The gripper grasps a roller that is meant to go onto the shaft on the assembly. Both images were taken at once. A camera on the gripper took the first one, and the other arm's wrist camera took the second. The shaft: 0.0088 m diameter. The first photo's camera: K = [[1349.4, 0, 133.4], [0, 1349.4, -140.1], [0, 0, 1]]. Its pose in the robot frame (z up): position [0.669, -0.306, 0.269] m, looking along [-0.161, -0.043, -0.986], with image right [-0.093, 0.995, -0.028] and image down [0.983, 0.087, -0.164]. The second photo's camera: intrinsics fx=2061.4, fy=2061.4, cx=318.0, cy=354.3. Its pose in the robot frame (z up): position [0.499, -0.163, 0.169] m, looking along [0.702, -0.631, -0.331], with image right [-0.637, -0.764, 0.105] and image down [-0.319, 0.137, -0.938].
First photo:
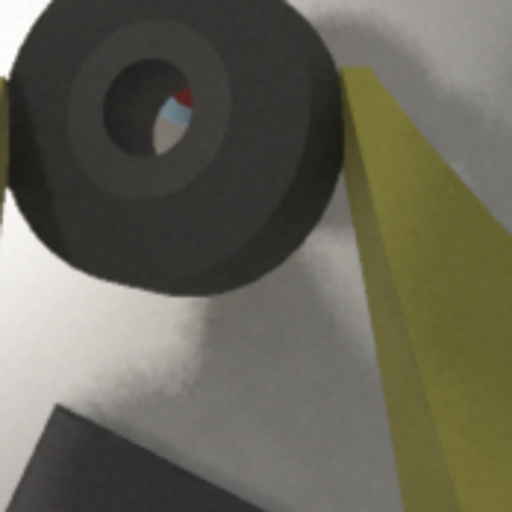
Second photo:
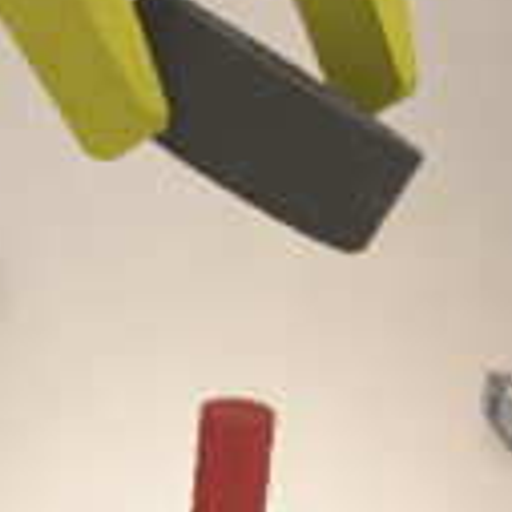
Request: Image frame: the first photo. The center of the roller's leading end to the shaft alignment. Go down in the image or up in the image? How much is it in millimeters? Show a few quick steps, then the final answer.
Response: Leading end at (195, 132), shaft at (195, 76)
Gap along the axis ≈ 26.8 mm
Pushed straight on, it lands at (192, 125)
Its miss has a component of 49.4 px down in the image
Scale that way ≈ 7.54 px/mm
Offset = 49.4 / 7.54 = 6.6 mm
Answer: 6.6 mm up

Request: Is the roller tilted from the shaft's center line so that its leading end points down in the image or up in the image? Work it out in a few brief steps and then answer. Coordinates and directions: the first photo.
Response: Leading end at (195, 132)
10 mm back along its center line: (159, 113)
If it were straight, that would be at (197, 135)
The difference has a component of 21.3 px up in the image
At about 9.43 px/mm, that's 21.3 / 9.43 = 2.3 mm
Its rear end leans asin(2.3 / 10) = 13° that way, so its leading end points down in the image
Answer: down

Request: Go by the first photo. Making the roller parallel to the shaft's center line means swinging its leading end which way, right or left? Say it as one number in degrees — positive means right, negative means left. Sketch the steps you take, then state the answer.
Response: Leading end at (195, 132)
10 mm back along its center line: (159, 113)
If it were straight, that would be at (197, 135)
The difference has a component of 37.7 px left
At about 9.26 px/mm, that's 37.7 / 9.26 = 4.1 mm
Its rear end leans asin(4.1 / 10) = 24° that way, so its leading end points right
Answer: -24
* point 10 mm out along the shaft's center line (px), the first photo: (197, 75)
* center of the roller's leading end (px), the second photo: (223, 168)
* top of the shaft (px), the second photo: (238, 411)
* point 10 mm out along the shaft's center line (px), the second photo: (246, 328)
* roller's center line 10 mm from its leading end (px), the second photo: (271, 92)
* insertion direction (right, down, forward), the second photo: [-0.10, 0.94, 0.33]
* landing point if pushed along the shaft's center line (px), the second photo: (202, 392)
